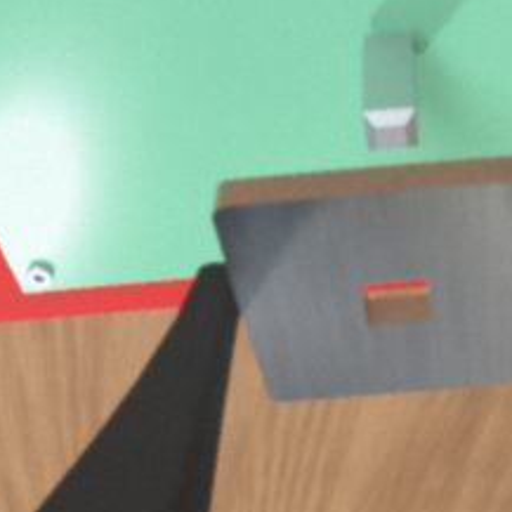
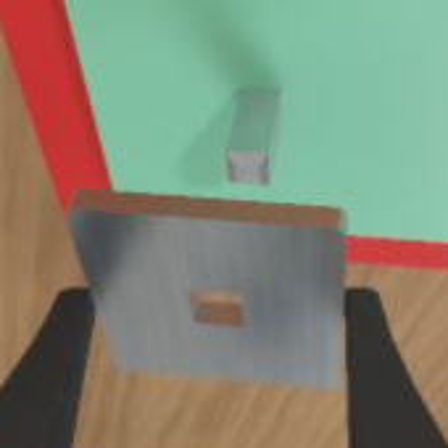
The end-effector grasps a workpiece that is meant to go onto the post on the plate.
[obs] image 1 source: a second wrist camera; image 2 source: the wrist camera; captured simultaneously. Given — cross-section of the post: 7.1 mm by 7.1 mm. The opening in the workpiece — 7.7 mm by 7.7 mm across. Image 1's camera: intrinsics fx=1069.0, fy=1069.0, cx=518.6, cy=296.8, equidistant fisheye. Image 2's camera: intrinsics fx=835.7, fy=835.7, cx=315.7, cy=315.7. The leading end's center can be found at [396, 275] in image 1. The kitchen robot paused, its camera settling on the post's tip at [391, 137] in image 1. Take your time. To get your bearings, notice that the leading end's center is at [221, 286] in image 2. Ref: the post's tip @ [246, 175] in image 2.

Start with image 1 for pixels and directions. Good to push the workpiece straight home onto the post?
Yes. It's lined up and straight, so push it straight on.
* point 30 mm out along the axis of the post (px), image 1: [397, 312]
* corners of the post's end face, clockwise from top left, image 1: [375, 127], [405, 124], [407, 147], [377, 149]
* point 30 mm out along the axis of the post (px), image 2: [214, 316]
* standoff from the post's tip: 24 mm
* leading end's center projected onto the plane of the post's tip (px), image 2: [246, 174]
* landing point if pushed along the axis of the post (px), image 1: [391, 137]
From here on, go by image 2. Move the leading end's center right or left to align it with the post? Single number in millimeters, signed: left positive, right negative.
0
